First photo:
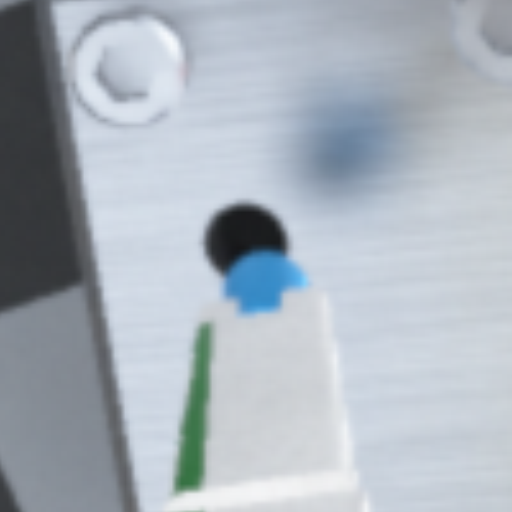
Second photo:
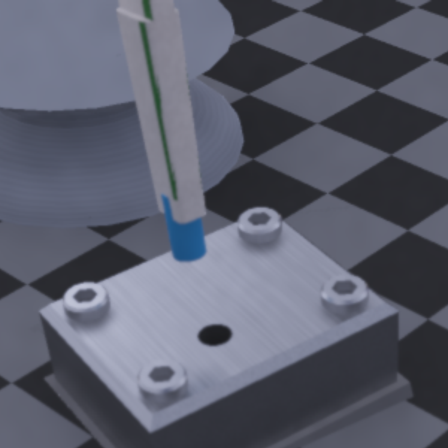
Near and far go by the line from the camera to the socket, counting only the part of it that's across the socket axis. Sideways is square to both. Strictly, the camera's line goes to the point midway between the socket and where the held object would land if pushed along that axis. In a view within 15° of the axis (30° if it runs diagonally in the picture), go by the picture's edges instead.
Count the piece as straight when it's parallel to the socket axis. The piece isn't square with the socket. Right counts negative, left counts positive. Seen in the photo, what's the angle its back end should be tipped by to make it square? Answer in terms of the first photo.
8.0°

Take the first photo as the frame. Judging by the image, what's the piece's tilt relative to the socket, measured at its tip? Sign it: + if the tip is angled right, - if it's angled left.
-8.0°

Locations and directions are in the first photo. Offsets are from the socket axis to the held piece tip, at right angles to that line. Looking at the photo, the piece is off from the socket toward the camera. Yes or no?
Yes

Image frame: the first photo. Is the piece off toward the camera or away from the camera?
toward the camera

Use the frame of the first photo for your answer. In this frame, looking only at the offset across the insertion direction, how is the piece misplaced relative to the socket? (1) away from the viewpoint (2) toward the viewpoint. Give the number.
2

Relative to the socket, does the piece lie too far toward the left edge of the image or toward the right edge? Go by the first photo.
It lies too far toward the right edge.
